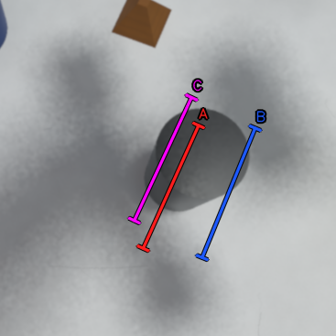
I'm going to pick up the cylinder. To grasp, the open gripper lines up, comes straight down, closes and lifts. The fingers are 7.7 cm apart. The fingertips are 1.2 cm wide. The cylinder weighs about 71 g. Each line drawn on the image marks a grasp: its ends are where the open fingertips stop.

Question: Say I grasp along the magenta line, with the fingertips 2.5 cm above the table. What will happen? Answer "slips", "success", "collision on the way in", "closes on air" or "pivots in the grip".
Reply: success
